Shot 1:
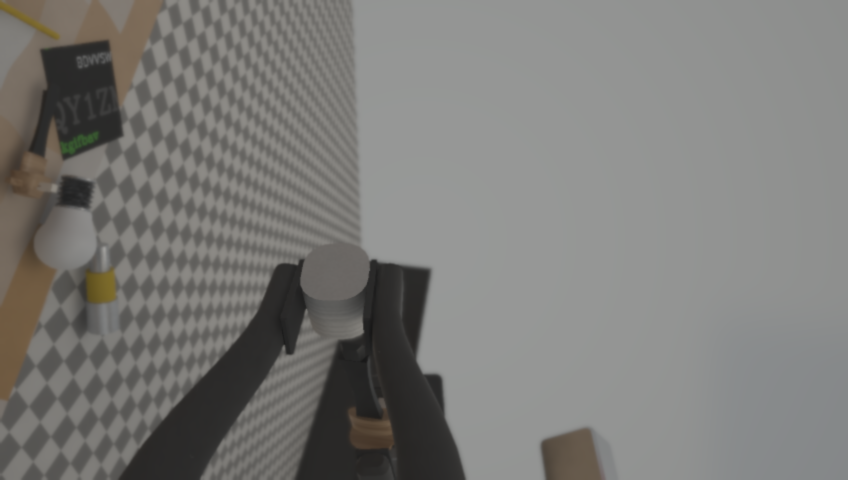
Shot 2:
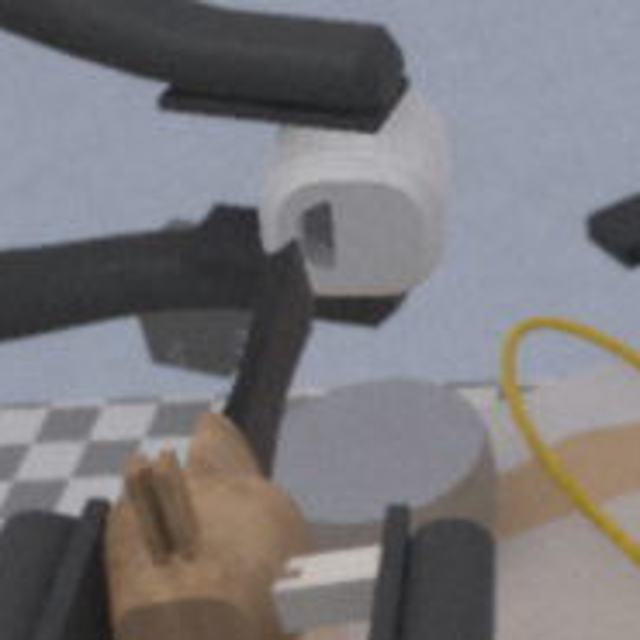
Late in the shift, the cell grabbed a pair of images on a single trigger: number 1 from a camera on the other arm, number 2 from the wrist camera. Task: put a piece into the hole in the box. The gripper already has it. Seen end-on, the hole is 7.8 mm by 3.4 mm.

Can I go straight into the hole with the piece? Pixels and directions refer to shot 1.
Not yet. Swing the piece's rear end 3.5 degrees left, pivoting on its tip. Twist it 10.3 degrees clockwise, as seen from its rear end. Move the piece 1.2 mm left and 1.5 mm away from the camera. Then slide it straight in.
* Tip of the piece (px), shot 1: (350, 346)
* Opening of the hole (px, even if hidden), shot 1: (341, 324)
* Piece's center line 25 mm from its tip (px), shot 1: (364, 394)
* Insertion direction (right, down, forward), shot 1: [0.00, -0.69, -0.73]
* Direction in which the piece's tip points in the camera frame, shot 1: [-0.07, -0.70, -0.71]
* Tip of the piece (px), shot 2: (294, 267)
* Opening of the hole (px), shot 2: (316, 237)
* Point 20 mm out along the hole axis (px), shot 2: (296, 350)
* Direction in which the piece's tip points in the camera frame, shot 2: [0.00, -0.53, 0.85]
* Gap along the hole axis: 8.3 mm
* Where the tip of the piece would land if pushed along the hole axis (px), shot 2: (302, 222)
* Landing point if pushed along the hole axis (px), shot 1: (347, 328)
